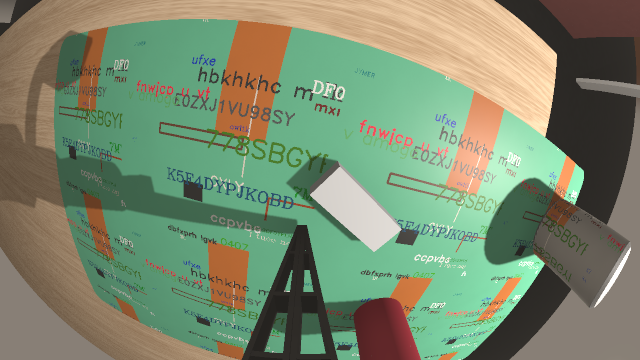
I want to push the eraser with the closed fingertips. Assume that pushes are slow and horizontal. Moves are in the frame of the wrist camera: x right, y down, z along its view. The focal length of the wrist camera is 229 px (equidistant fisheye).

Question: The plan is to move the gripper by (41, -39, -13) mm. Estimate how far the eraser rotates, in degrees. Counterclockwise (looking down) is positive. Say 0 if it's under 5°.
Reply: -57
